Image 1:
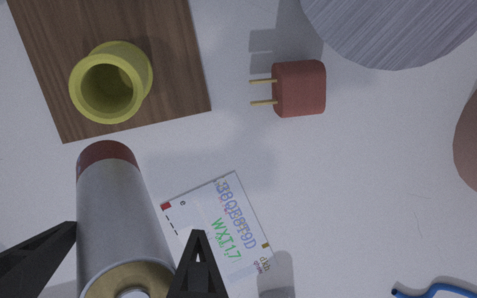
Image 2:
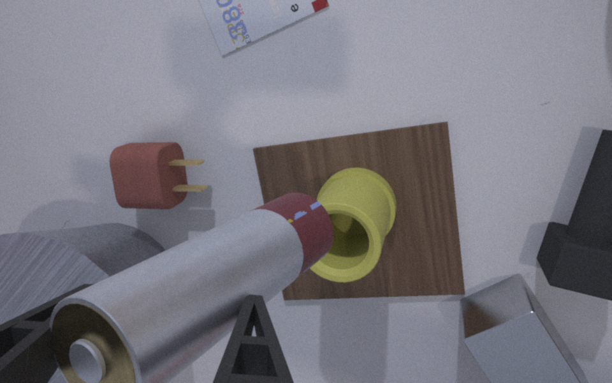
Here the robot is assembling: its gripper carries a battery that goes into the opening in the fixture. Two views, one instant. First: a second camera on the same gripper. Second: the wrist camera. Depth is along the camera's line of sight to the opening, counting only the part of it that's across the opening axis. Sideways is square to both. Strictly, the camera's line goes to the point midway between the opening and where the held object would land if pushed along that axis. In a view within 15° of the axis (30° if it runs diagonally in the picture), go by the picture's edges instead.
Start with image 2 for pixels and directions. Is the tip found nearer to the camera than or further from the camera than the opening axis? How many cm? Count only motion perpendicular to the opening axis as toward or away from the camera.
1.67 cm nearer

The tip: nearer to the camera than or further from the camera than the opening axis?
nearer

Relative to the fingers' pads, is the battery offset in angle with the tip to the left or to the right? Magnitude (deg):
25° right

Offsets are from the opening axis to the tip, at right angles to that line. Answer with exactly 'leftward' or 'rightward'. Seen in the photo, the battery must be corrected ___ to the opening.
rightward

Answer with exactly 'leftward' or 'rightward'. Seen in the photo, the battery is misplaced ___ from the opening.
leftward

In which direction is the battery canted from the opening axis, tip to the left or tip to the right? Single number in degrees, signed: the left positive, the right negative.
-12

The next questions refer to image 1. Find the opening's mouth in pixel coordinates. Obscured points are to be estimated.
[106, 89]

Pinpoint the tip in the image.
[107, 166]

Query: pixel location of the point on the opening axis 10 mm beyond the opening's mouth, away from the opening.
[102, 94]

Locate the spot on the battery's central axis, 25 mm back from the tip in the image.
[112, 198]

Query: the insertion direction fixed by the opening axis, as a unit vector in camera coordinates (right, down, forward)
[-0.17, -0.35, 0.92]

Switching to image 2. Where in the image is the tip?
[300, 227]

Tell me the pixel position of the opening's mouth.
[338, 243]

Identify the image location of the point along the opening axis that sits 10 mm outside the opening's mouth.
[332, 254]

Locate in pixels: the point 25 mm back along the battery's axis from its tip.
[251, 258]

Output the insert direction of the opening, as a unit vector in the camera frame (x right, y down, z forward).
[0.25, -0.28, 0.92]

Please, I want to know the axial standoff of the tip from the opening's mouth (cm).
3.88

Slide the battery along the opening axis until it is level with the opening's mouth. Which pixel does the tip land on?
[328, 189]

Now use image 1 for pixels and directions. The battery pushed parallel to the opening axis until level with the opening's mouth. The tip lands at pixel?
[120, 133]
